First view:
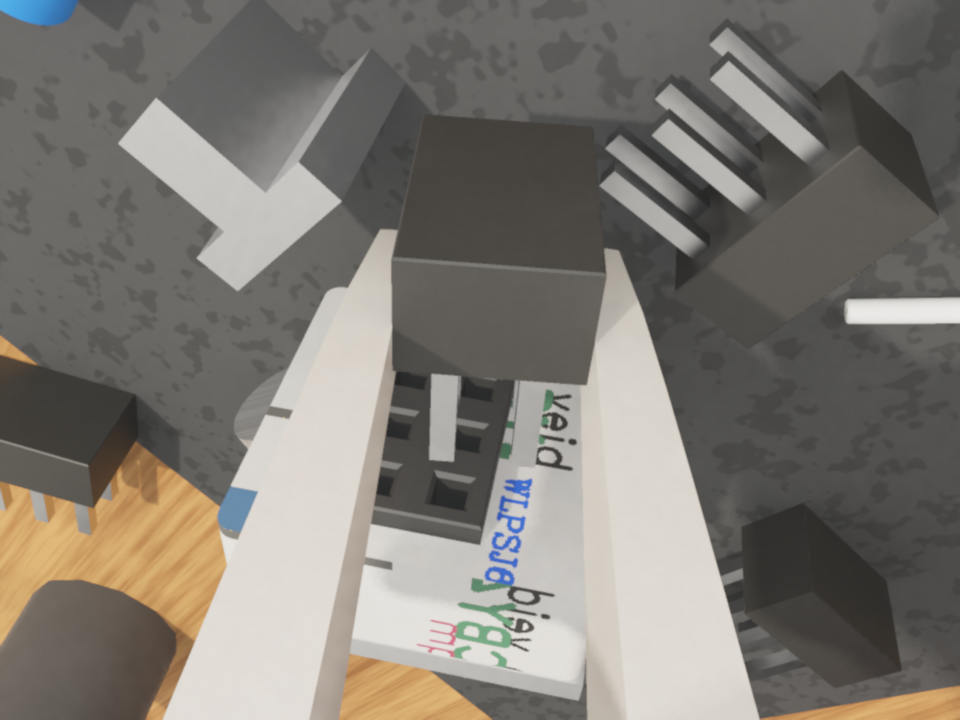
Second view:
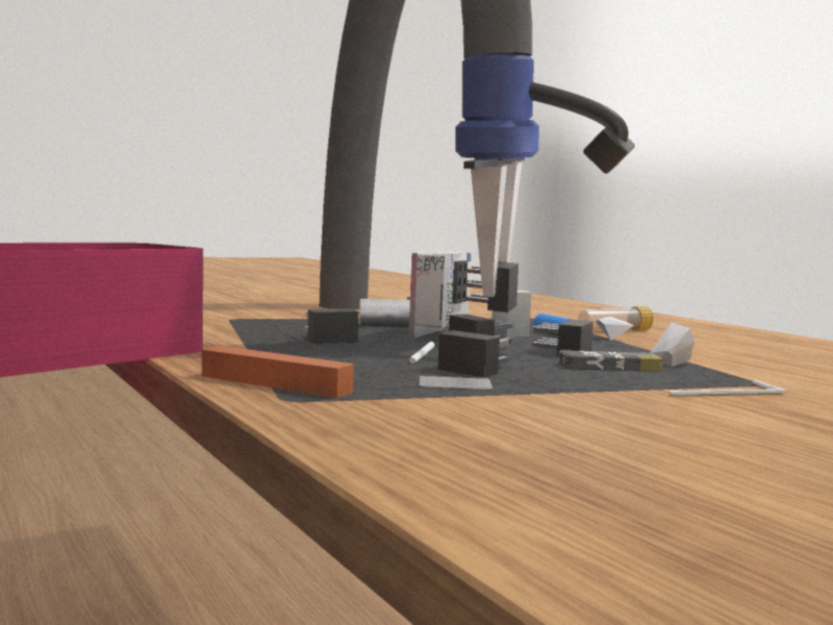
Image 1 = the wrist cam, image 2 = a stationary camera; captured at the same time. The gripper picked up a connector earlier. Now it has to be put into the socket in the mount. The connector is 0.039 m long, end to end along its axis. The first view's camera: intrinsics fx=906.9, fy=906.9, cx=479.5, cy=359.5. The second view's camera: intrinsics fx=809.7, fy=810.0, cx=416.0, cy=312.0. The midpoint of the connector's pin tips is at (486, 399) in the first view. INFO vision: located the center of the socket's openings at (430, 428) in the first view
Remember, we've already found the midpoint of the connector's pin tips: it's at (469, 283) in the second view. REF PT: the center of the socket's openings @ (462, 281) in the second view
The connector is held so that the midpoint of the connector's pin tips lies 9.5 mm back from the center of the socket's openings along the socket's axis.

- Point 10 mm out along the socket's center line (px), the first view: (431, 386)
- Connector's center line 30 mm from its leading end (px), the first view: (499, 241)
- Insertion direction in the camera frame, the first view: [-0.07, 0.73, 0.68]
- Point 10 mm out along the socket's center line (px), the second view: (473, 282)
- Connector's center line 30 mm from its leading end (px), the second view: (503, 286)
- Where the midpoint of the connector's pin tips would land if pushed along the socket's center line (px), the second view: (458, 282)
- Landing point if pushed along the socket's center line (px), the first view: (482, 439)
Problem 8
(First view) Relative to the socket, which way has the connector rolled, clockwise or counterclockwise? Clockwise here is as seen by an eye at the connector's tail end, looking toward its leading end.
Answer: Counterclockwise
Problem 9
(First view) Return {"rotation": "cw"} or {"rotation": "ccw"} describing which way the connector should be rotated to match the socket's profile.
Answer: {"rotation": "cw"}
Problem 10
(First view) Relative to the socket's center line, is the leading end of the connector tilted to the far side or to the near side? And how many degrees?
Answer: Near side, 2 degrees
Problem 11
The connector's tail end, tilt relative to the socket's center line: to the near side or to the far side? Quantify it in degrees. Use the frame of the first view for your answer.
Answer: Far side, 2 degrees
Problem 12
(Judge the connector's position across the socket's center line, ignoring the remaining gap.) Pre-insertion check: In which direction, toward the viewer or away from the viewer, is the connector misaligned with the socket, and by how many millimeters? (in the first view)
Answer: Toward the viewer, 1 mm
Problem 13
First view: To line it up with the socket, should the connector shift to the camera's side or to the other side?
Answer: the other side
